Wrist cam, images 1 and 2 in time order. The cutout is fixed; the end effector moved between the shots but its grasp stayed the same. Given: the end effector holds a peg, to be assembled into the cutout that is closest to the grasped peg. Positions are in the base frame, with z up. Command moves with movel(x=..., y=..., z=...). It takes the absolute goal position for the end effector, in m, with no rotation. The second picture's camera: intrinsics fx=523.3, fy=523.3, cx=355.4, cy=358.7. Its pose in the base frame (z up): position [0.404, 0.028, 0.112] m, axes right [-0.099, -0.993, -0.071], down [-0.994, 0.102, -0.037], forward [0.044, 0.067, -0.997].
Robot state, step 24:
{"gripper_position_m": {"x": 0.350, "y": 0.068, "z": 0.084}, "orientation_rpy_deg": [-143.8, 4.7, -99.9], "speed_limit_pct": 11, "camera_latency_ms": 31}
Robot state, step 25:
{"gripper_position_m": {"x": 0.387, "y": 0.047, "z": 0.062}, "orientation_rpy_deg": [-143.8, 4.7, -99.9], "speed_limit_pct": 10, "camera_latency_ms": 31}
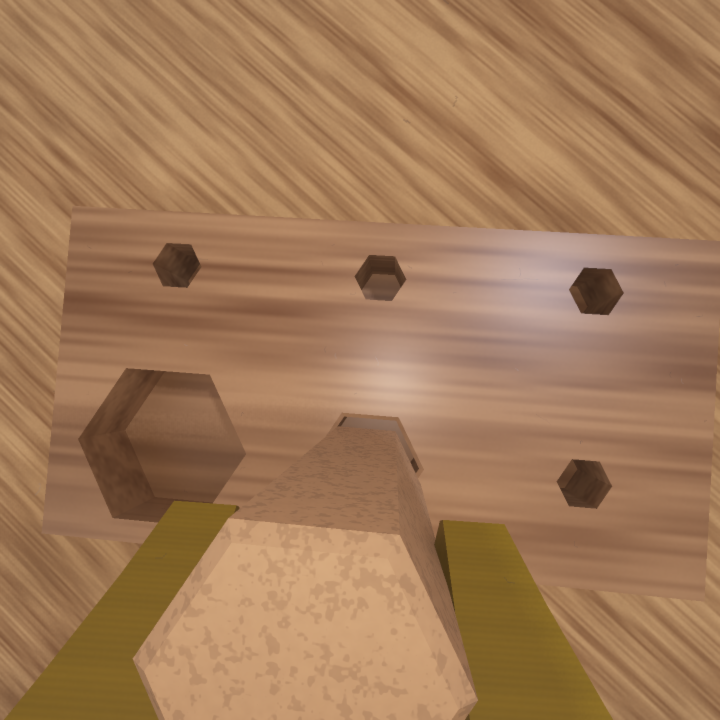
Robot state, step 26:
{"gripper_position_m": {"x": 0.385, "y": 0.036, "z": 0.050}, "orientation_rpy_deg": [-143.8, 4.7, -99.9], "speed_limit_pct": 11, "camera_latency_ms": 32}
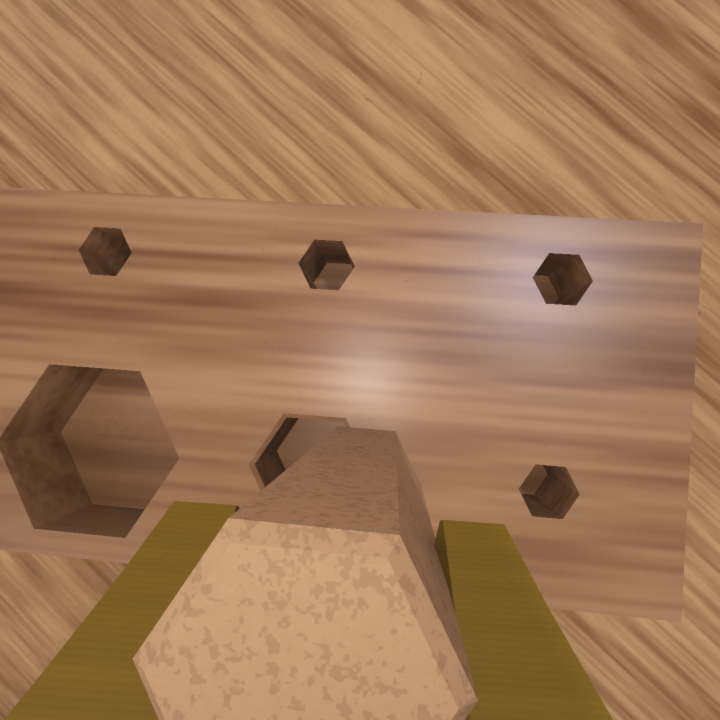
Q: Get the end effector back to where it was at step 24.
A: movel(x=0.350, y=0.068, z=0.084)
